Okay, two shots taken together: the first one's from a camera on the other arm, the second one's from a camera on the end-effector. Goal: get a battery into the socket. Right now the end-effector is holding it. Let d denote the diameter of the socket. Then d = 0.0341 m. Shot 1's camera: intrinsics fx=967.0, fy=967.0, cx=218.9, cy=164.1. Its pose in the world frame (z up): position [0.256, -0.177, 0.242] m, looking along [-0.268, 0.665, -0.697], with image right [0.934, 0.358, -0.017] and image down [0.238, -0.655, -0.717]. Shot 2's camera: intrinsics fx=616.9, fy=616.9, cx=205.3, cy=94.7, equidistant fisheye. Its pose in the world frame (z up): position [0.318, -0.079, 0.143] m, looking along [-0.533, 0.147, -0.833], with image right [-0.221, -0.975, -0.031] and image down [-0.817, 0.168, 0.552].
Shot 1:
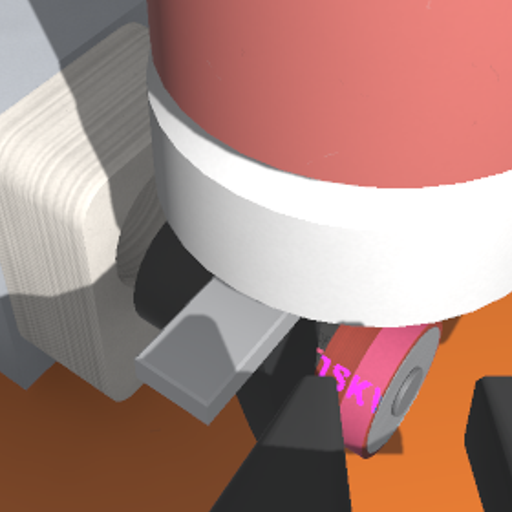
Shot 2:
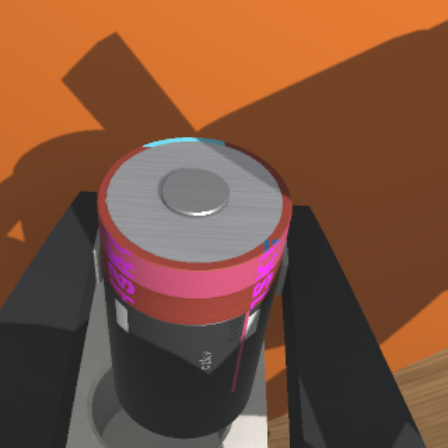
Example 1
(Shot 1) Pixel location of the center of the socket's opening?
(166, 221)
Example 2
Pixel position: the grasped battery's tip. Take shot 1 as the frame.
(178, 257)
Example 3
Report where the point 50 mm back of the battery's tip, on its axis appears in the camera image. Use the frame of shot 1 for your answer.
(359, 363)
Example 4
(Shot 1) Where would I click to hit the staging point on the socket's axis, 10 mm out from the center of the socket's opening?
(198, 239)
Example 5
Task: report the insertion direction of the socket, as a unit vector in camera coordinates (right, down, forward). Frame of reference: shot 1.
[-0.80, -0.41, 0.44]
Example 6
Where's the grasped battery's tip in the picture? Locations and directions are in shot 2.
(183, 378)
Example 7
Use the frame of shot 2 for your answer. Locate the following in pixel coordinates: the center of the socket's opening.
(160, 404)
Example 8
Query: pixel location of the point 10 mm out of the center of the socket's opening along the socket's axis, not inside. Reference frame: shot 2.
(160, 384)
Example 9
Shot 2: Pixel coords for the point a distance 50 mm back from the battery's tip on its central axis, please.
(192, 239)
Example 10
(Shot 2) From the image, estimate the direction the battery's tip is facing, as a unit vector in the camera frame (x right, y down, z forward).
[-0.06, 0.83, 0.55]
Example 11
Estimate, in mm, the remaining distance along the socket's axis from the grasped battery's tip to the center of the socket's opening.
8 mm
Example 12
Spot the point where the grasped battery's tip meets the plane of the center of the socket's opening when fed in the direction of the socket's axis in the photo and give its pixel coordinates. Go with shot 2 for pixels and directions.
(182, 393)
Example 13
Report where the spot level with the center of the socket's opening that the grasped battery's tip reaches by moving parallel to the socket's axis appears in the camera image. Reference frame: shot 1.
(153, 243)
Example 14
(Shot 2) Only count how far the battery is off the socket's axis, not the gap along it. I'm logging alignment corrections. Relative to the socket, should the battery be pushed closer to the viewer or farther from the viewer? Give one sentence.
It should be pushed closer to the viewer.
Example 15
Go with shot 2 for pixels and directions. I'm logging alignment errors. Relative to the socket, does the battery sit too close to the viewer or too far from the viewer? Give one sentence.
It sits too far from the viewer.
